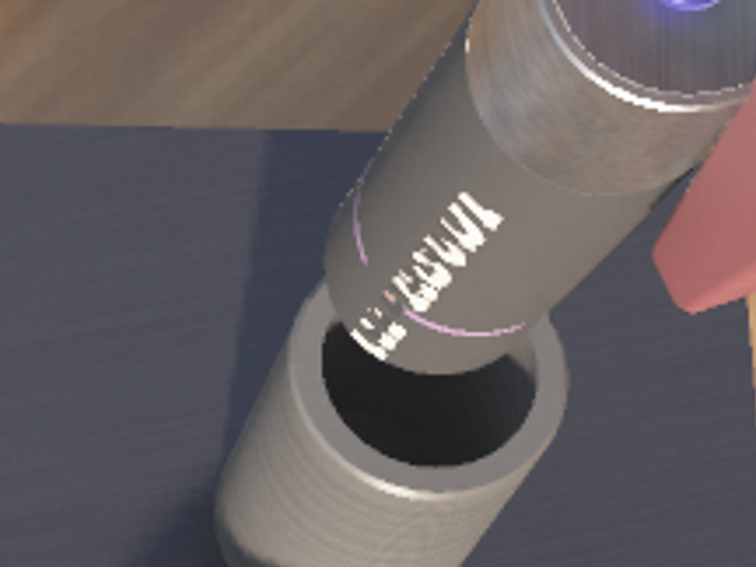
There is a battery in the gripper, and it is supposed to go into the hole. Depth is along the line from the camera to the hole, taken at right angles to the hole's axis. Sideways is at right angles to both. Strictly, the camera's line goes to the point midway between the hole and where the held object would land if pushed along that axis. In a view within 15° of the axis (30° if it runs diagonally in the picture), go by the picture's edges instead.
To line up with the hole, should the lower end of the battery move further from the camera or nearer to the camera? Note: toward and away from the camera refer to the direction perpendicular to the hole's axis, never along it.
further

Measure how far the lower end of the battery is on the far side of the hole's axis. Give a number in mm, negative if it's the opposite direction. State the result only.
-3.4

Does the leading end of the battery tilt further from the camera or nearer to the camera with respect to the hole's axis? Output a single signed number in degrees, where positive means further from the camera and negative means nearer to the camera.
+9

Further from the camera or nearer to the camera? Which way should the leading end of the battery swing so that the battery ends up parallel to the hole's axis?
nearer

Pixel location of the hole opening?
(429, 366)

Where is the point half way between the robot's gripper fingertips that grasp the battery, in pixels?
(614, 111)

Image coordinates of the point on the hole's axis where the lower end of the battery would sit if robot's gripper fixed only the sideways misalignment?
(502, 246)
